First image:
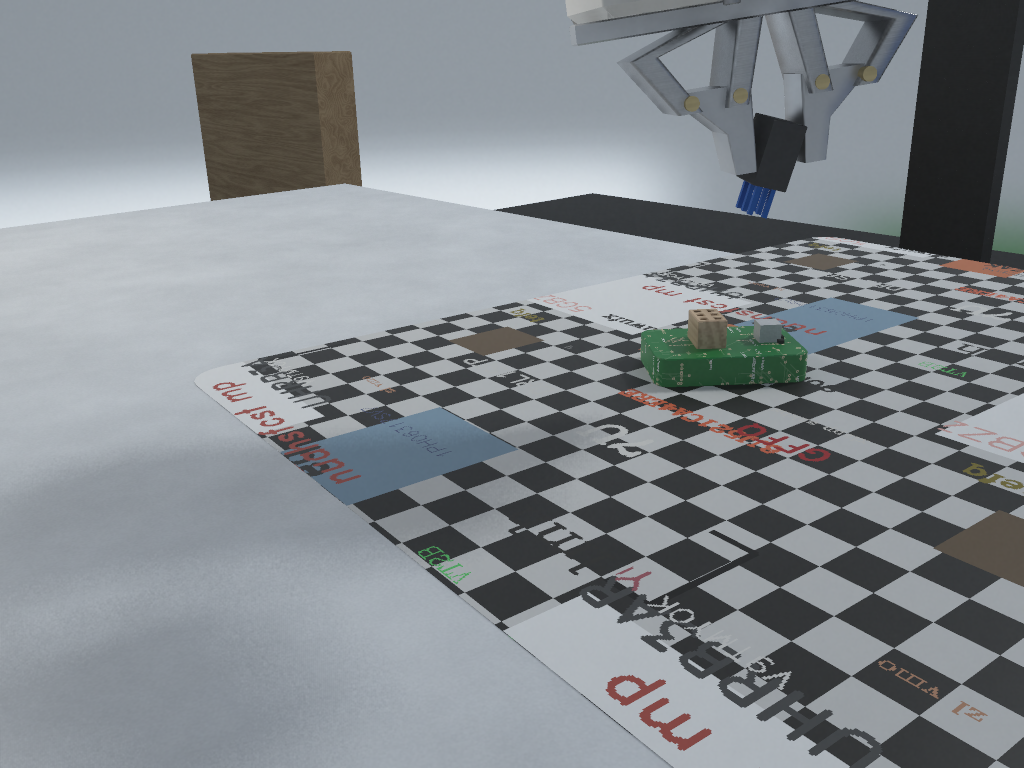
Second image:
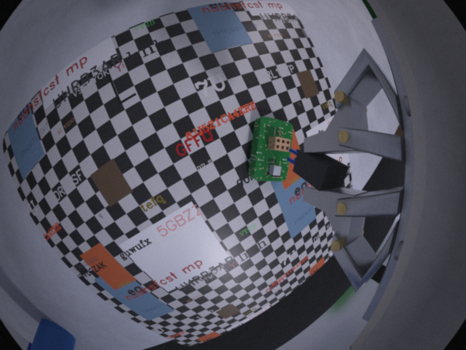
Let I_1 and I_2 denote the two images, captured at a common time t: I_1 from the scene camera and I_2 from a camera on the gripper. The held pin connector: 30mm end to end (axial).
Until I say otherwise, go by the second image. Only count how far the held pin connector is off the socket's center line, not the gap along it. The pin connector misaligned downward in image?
Yes
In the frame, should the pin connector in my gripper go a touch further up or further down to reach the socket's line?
up
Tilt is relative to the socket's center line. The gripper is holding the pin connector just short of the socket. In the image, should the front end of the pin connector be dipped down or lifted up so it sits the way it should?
down
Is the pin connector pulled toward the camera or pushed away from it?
pulled
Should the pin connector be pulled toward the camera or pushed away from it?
pushed
